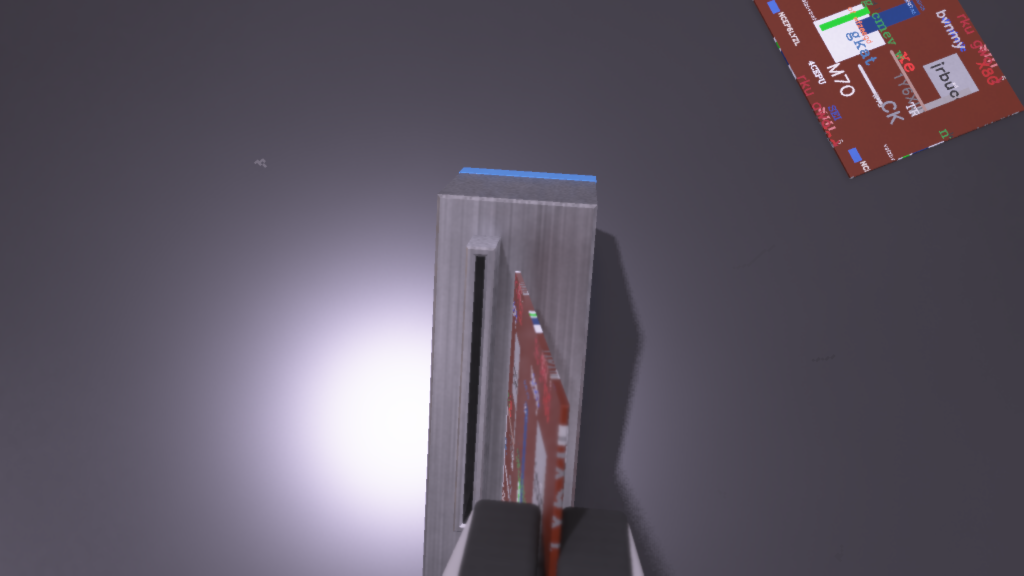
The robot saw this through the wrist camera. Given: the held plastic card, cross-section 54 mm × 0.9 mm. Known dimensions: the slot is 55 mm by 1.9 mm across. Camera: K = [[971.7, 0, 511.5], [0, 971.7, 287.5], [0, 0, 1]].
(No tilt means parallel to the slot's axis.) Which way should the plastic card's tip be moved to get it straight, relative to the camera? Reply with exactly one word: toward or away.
toward
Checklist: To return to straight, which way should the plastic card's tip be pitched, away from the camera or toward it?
The tip should be pitched 5° toward the camera.
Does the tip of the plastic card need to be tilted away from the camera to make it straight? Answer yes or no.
no
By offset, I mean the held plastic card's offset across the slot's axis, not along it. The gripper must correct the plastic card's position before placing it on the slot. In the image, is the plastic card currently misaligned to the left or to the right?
To the right
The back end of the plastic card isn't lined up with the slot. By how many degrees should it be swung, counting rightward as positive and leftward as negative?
-6°
